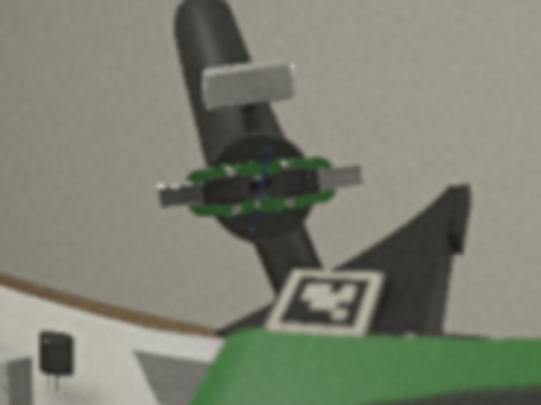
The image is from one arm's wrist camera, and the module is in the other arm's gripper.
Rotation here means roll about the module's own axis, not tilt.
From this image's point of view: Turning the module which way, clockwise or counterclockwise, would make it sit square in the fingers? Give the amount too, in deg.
counterclockwise, 20°
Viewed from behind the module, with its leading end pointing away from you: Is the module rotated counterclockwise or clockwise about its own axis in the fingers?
counterclockwise
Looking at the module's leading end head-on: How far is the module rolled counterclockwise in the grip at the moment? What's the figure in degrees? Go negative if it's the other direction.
-20
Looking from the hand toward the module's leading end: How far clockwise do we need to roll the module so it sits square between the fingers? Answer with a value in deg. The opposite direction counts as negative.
20
